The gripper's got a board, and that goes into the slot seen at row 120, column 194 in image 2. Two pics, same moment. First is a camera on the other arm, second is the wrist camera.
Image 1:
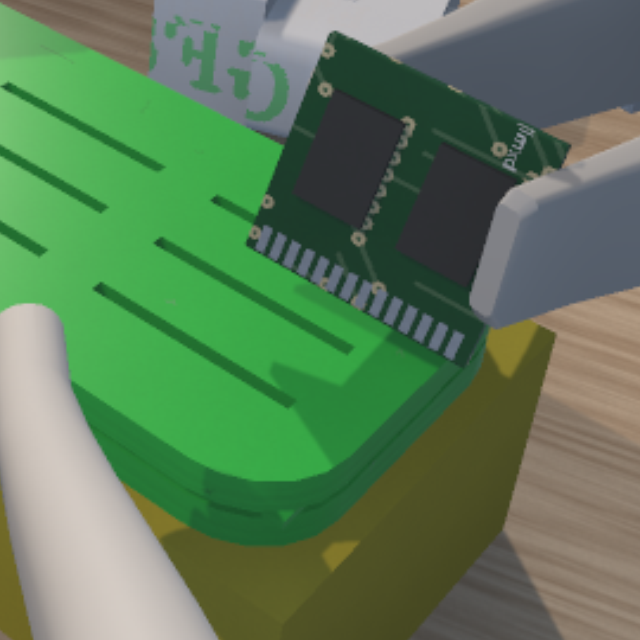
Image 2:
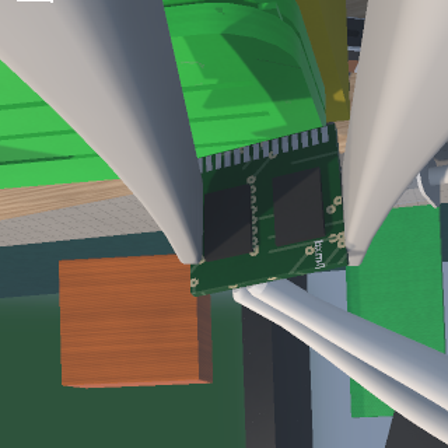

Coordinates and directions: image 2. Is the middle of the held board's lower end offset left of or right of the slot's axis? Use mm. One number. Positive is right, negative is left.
+13.2
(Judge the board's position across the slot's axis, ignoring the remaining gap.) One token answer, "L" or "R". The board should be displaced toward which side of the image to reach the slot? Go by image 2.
L
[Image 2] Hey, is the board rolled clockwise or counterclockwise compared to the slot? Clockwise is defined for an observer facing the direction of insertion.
counterclockwise
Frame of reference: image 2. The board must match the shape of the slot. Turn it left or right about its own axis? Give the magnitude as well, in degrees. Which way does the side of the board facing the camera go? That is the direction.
right, 7°
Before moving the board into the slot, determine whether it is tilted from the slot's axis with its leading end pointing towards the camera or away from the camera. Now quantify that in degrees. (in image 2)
away, 18°
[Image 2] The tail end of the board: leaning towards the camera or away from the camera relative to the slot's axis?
towards
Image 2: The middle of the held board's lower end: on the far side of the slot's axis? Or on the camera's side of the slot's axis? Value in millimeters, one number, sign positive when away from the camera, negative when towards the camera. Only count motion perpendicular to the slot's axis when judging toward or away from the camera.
-4.6
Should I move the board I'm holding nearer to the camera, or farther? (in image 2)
I should move it farther.
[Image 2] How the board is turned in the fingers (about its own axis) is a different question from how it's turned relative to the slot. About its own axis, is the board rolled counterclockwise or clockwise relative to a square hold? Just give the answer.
counterclockwise
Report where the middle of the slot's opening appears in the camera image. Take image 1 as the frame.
(250, 293)
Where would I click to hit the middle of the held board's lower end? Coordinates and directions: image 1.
(352, 303)
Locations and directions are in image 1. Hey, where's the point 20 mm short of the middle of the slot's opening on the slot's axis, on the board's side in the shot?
(266, 170)
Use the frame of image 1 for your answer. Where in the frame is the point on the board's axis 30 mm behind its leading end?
(445, 90)
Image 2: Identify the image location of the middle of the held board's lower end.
(262, 143)
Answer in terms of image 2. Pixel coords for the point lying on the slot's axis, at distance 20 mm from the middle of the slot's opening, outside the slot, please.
(197, 218)
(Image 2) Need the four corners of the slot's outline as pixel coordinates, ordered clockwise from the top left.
(120, 124), (267, 111), (270, 115), (124, 128)
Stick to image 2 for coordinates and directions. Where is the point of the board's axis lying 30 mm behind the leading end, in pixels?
(268, 277)
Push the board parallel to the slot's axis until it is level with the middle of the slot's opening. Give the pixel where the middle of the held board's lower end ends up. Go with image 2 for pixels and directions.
(261, 111)
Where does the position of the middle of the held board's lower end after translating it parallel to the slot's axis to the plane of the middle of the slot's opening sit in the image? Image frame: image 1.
(345, 342)
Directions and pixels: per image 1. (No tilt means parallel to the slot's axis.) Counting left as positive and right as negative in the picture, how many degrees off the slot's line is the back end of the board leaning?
-12°
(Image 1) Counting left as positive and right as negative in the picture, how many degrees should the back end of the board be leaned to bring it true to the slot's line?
12°
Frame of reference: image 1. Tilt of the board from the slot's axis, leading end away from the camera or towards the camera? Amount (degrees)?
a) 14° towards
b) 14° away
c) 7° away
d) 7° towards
a
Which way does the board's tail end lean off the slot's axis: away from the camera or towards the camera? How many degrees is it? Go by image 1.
away, 14°
